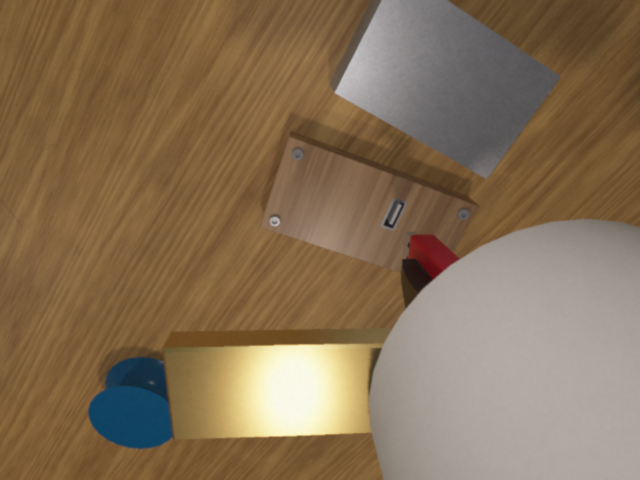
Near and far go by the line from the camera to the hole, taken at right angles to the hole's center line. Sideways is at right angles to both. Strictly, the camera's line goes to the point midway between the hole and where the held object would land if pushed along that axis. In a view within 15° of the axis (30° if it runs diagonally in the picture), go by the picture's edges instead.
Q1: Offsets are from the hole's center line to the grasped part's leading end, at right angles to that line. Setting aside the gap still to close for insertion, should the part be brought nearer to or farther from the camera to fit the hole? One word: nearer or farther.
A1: nearer

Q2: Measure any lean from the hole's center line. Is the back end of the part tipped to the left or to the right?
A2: right

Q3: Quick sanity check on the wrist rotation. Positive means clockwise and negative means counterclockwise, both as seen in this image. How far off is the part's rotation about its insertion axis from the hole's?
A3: -19°

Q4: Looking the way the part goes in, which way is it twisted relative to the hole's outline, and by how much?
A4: Counterclockwise, 19°

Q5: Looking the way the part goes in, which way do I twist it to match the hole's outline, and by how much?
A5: Clockwise, 19°
